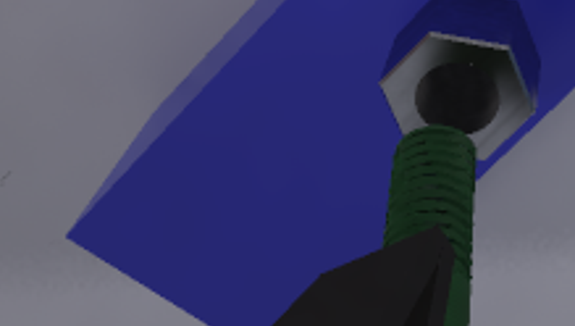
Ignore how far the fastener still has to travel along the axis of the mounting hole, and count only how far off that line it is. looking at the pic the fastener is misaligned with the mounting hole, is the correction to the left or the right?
to the right
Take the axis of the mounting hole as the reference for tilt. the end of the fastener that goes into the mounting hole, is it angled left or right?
left
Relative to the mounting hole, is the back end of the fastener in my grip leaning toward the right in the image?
Yes
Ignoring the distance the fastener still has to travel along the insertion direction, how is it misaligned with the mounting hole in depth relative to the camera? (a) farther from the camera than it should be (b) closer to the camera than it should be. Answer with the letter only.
a
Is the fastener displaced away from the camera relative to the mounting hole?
Yes
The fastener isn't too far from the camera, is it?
Yes, it is.
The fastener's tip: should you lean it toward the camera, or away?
away
